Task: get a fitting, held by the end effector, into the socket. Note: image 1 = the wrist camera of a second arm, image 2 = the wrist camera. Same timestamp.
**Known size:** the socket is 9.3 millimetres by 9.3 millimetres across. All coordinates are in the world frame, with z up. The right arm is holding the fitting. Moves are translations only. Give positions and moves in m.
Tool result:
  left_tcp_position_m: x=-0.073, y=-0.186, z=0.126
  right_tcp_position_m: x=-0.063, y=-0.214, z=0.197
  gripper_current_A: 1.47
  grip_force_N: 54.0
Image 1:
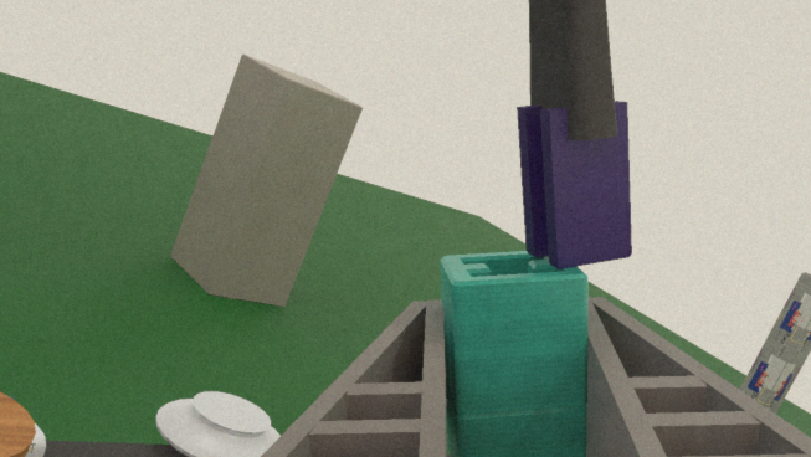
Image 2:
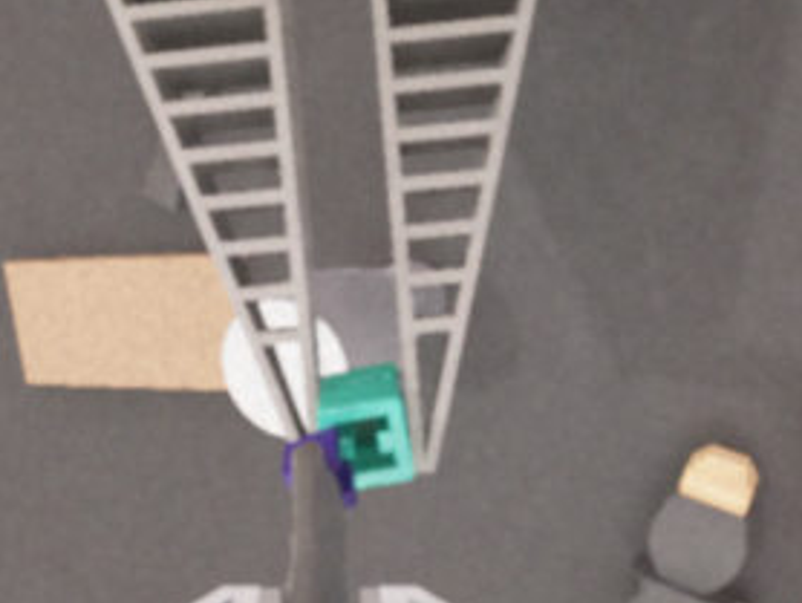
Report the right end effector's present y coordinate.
-0.214 m
